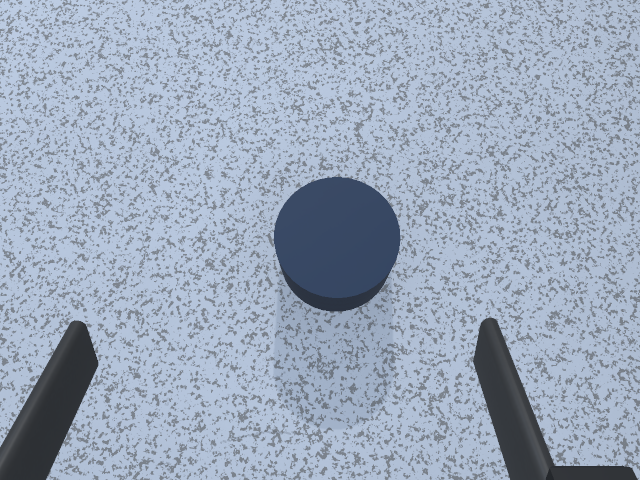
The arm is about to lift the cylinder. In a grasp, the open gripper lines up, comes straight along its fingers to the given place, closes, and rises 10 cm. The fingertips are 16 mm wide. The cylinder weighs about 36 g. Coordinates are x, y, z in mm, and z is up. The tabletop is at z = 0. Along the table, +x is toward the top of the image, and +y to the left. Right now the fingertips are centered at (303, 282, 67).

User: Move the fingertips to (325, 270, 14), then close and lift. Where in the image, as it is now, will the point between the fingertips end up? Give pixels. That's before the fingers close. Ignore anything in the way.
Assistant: (329, 298)

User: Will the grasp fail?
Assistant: Yes.
